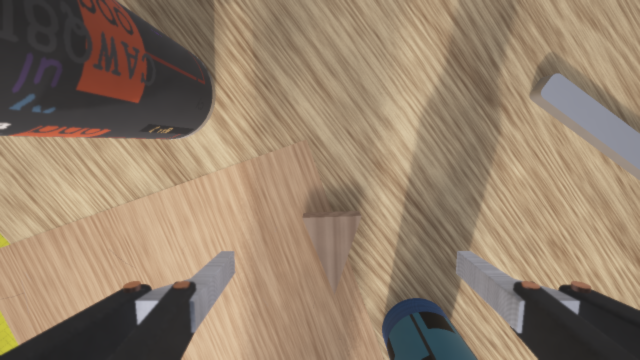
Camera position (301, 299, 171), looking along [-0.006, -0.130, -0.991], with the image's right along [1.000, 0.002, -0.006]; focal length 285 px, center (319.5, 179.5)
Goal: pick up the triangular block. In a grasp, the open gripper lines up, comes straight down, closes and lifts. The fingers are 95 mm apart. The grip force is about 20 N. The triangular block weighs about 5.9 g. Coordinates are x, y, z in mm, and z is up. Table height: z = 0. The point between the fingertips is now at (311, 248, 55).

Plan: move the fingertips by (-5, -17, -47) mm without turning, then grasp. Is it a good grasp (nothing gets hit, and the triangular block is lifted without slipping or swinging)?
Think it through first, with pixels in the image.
Open fingertips: (251, 257) and (409, 257)
Their height above the table: 8 mm
Way in: clear.
The fingers overlap it by 4 mm from their tips.
Width at the pads: 18 mm
Once gripped, the pads press on it about 20° from head-on.
Weight: about 5.9 g
Center of mass: (332, 240), 10 mm horizontally from the middle of where it's gripped
The pads can hold that.
Answer: Yes

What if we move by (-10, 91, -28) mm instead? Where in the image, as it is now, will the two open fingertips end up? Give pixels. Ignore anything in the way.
(225, 58) and (420, 58)

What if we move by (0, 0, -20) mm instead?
(246, 245) and (438, 245)

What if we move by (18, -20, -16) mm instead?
(282, 286) and (475, 286)

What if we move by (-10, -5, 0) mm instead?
(211, 272) and (431, 272)

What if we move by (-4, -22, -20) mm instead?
(240, 286) and (428, 286)

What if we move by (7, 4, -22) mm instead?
(261, 237) and (450, 237)
